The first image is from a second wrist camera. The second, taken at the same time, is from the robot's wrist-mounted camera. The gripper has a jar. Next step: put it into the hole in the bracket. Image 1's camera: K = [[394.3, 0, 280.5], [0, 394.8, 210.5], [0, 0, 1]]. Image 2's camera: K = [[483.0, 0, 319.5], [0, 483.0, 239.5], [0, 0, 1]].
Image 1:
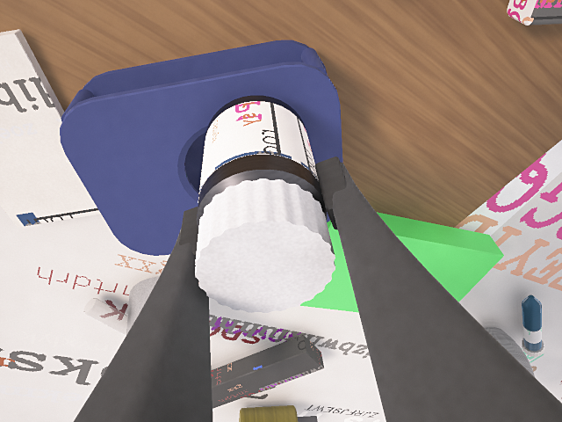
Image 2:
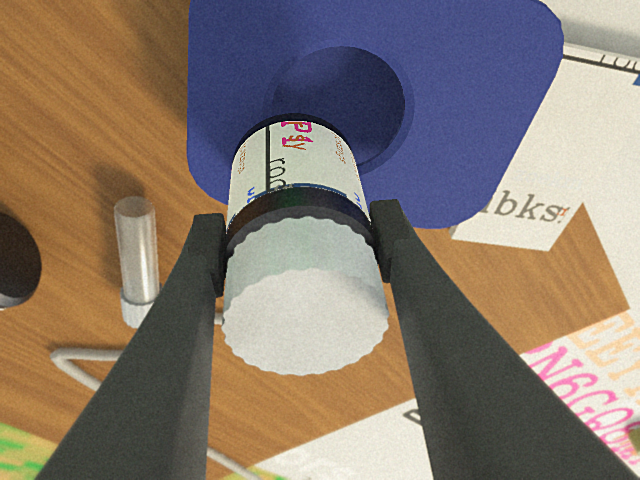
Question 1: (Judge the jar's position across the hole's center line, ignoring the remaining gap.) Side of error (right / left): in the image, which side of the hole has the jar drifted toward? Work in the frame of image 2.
Left
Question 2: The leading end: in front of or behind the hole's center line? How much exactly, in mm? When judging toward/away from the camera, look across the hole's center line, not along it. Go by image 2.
9.1 mm behind
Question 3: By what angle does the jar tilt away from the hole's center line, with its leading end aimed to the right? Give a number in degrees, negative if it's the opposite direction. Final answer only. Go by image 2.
-1
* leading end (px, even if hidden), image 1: [256, 139]
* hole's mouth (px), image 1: [235, 171]
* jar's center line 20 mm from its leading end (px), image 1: [259, 181]
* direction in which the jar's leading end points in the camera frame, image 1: [-0.08, -0.66, 0.75]
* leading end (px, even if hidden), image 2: [293, 164]
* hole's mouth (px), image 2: [338, 116]
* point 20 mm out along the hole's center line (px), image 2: [348, 162]
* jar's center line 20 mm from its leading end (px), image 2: [297, 216]
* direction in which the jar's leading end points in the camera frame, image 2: [-0.08, -0.66, 0.75]
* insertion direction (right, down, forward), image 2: [-0.07, -0.66, 0.75]
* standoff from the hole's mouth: 3.7 mm
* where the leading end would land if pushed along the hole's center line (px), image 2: [293, 156]
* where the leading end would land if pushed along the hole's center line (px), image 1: [255, 132]
